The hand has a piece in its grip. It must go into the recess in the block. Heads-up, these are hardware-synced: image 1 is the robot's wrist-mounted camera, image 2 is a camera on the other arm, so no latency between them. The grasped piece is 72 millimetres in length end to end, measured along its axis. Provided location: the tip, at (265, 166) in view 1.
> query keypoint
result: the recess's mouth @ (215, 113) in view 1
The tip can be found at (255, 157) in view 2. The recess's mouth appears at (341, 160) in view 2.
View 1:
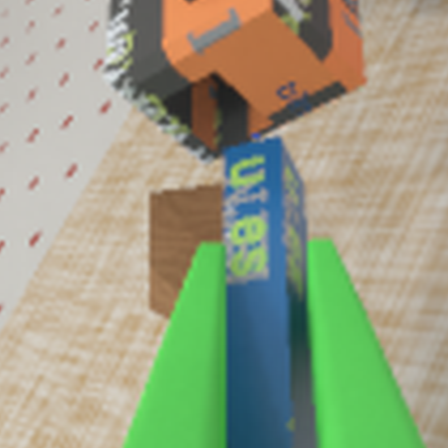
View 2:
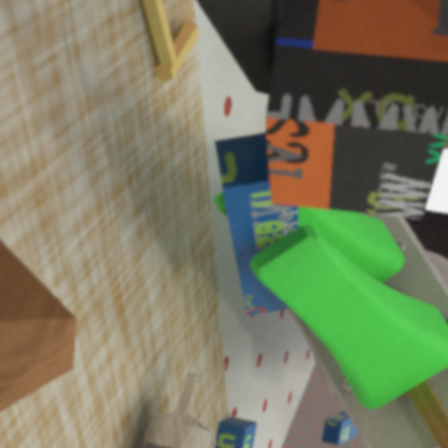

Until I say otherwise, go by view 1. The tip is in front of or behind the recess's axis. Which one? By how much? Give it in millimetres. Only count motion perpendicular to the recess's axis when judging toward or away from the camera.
behind, 14.2 mm
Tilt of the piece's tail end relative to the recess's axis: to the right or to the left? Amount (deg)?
0°
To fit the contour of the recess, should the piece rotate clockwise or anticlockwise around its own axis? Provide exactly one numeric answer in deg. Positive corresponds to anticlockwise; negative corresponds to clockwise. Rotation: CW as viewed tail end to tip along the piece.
17
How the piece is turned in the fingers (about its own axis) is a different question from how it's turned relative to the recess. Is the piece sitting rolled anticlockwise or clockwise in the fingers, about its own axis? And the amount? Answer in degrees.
anticlockwise, 18°
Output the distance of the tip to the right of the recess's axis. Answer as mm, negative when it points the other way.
8.8
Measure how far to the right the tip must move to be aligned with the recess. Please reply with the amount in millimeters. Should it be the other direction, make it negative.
-8.8
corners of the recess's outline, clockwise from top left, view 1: (157, 102), (215, 70), (272, 124), (216, 153)
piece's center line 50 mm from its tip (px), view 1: (272, 403)
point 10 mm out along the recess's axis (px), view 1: (215, 156)
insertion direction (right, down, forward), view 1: [-0.03, -0.82, 0.57]
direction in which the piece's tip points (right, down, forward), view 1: [-0.03, -0.82, 0.57]
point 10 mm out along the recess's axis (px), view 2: (339, 185)
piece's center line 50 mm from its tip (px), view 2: (266, 261)
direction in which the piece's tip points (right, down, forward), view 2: [-0.02, -0.34, -0.94]
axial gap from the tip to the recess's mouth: 0.2 mm
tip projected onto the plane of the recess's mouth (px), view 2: (255, 157)
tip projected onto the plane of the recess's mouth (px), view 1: (265, 165)
